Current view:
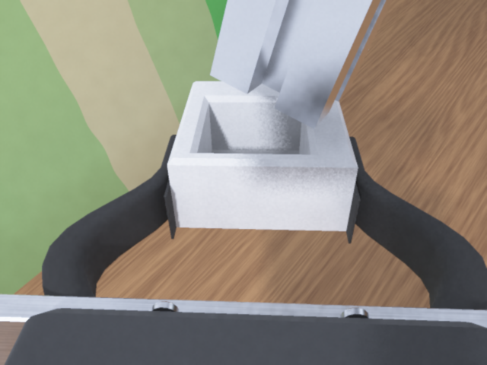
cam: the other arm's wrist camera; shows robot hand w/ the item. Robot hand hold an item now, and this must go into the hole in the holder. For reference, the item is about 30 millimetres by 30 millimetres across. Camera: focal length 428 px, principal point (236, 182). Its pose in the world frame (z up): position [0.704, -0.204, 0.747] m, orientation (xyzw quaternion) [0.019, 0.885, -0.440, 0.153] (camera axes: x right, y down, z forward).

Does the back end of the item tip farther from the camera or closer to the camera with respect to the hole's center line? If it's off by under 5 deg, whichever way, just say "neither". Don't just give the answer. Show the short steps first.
Tip at (284, 82)
10 mm back along its center line: (296, 48)
If it were straight, that would be at (286, 46)
The difference has a component of 0.5 px closer to the camera
At about 1.42 px/mm, that's 0.5 / 1.42 = 0.4 mm
Its back end leans asin(0.4 / 10) = 2° that way, so its tip points farther from the camera
Answer: neither

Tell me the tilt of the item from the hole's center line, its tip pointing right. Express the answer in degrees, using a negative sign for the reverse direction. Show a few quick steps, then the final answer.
Tip at (284, 82)
10 mm back along its center line: (296, 48)
If it were straight, that would be at (286, 46)
The difference has a component of 10.6 px right
At about 3.91 px/mm, that's 10.6 / 3.91 = 2.7 mm
Its back end leans asin(2.7 / 10) = 16° that way, so its tip points left
Answer: -16

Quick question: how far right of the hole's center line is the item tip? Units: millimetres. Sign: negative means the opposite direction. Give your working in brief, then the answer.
Tip at (284, 82), hole at (254, 121)
Gap along the axis ≈ 12.5 mm
Pushed straight in, it lands at (282, 122)
Its miss has a component of 27.9 px right
Scale that way ≈ 3.45 px/mm
Offset = 27.9 / 3.45 = 8.1 mm
Answer: 8.1

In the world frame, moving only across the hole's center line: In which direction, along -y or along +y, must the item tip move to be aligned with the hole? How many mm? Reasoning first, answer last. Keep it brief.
Move right ≈ -8.1 mm, along [-0.96, -0.03, -0.27]
Move farther from the camera ≈ 0.1 mm, along [0.03, -1.00, 0.01]
y: -8.1 × -0.03 + 0.1 × -1.0 = 0.1 mm
Answer: 0.1 mm +y

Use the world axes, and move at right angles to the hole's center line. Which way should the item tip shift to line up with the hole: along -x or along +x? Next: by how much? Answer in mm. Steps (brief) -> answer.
Move right ≈ -8.1 mm, along [-0.96, -0.03, -0.27]
Move farther from the camera ≈ 0.1 mm, along [0.03, -1.00, 0.01]
x: -8.1 × -0.96 + 0.1 × 0.03 = 7.8 mm
Answer: 7.8 mm +x

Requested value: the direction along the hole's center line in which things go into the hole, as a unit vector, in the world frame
[0.27, 0.00, -0.96]

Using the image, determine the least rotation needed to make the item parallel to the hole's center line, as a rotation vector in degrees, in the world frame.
[2, 16, 0]

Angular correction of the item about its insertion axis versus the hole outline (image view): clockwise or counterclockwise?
counterclockwise

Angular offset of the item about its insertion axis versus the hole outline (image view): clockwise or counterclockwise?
clockwise
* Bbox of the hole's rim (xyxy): [196, 97, 311, 151]
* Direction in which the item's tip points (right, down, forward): [-0.25, 0.73, 0.64]
